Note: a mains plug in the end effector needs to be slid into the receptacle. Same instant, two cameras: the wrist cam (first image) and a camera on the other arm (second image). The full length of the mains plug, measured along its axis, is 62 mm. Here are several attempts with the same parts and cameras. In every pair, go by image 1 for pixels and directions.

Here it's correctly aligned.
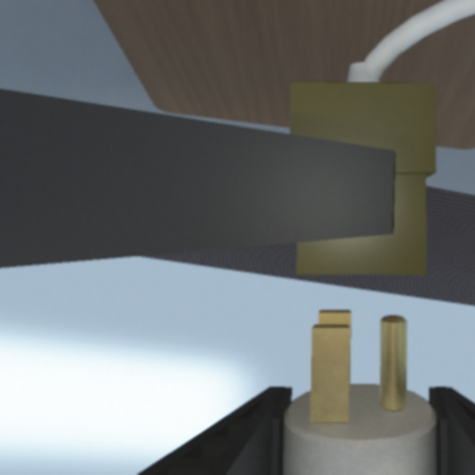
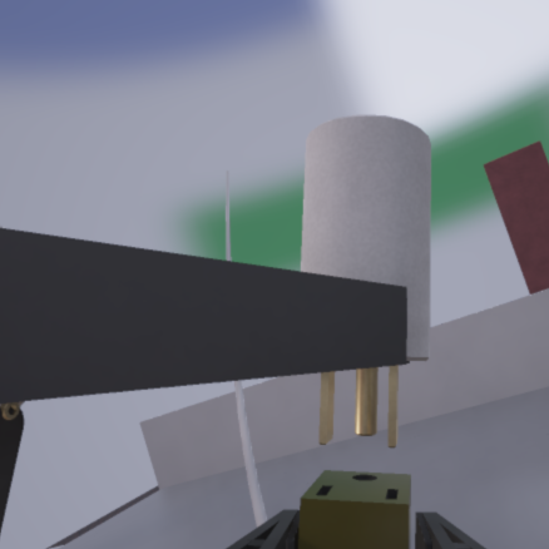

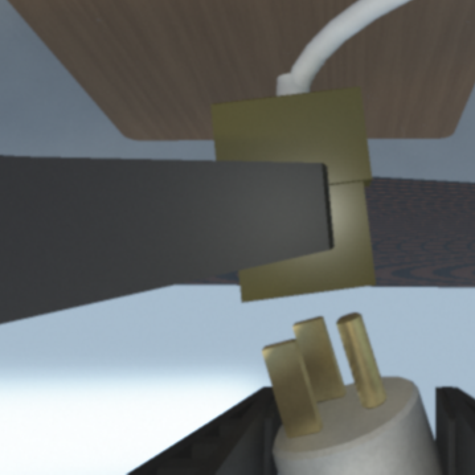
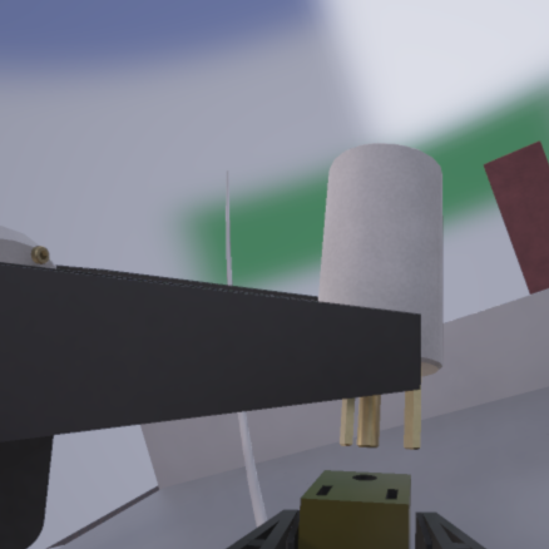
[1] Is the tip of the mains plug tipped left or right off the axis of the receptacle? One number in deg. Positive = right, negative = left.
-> -11
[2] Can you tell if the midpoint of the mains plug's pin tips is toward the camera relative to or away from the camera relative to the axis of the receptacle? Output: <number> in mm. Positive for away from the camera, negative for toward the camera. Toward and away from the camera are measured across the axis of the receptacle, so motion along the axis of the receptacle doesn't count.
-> 2.3
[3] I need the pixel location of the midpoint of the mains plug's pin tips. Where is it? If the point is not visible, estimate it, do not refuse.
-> (318, 323)
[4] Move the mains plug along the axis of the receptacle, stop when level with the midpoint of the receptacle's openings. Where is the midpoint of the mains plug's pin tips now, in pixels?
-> (314, 283)

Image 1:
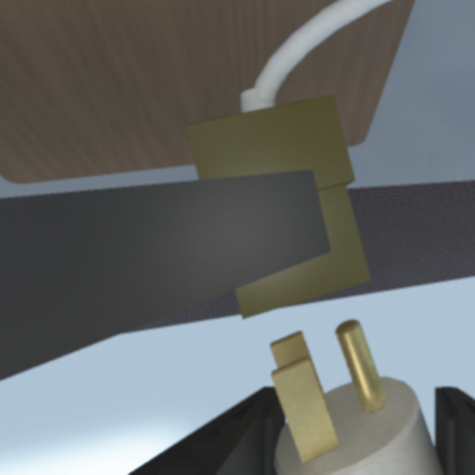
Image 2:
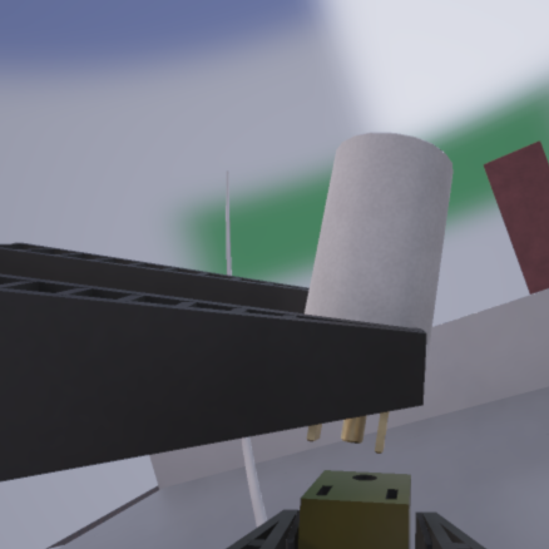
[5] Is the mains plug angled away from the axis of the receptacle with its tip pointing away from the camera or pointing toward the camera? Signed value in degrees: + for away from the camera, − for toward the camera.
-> -8
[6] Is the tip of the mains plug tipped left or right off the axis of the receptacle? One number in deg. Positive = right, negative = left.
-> -5
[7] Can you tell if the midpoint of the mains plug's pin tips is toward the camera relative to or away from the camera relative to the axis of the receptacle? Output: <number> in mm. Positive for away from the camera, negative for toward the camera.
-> -2.8
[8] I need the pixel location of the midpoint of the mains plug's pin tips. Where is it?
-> (315, 337)
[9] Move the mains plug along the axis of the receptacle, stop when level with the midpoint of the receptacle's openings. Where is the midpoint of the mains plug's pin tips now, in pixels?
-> (304, 294)

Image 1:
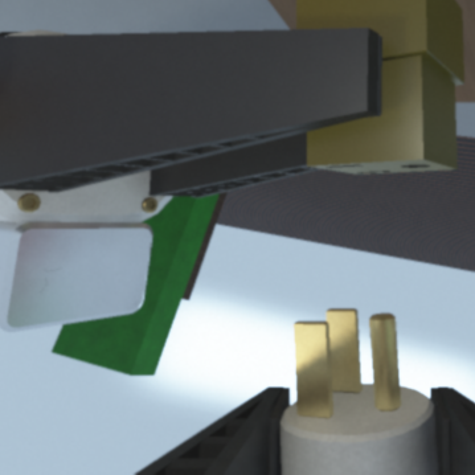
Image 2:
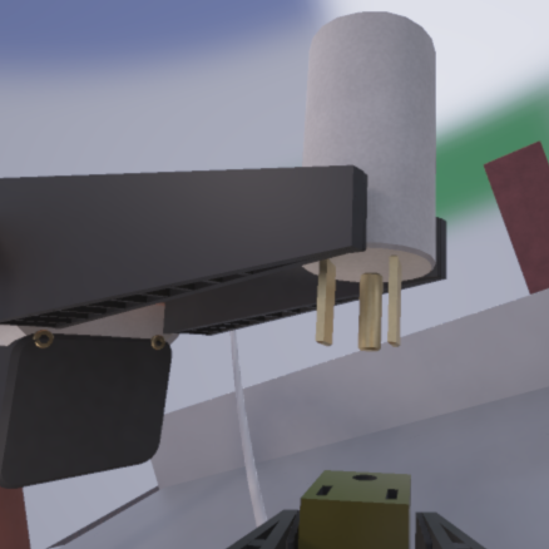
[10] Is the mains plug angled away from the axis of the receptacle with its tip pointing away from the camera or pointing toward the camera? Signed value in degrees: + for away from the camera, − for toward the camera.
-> 1
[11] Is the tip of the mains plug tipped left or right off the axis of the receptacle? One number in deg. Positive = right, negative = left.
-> -3
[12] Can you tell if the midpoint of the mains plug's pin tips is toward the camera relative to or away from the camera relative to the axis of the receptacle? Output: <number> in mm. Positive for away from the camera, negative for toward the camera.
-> 3.9
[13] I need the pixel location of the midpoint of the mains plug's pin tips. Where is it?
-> (352, 314)
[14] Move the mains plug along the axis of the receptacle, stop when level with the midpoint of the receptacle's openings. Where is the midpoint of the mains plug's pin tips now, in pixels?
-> (351, 170)
